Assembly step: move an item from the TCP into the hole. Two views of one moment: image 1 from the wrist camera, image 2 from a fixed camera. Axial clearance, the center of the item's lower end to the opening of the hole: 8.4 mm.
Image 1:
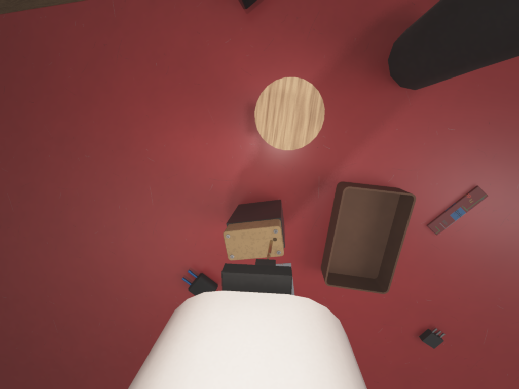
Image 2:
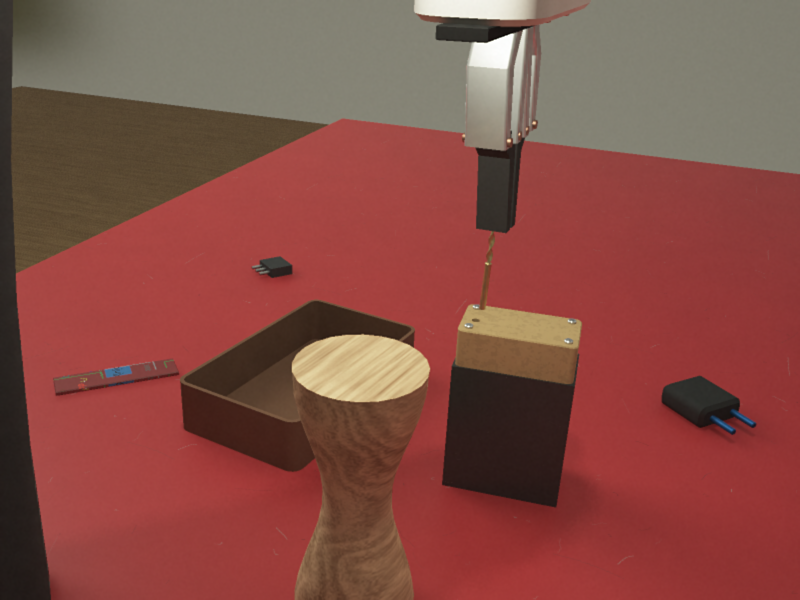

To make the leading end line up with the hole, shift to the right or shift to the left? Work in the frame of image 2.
left
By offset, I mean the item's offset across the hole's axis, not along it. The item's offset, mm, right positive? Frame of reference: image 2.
2.8 mm
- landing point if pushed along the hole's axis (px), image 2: [480, 323]
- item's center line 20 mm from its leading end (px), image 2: [486, 274]
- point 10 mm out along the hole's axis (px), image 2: [477, 303]
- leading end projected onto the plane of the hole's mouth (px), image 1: [271, 237]
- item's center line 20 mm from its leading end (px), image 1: [269, 250]
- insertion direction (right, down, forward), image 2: [-0.05, 0.91, 0.41]
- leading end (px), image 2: [482, 309]
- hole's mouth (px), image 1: [274, 239]
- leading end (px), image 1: [271, 241]
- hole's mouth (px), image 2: [475, 320]
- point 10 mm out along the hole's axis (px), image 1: [274, 243]
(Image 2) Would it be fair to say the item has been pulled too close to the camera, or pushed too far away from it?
pulled
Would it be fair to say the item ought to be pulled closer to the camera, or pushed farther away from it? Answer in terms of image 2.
pushed
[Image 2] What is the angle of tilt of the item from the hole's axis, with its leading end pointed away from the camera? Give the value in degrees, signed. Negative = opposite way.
0
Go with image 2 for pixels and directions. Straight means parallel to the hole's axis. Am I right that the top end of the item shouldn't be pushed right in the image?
Yes
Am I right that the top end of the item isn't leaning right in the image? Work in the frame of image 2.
No
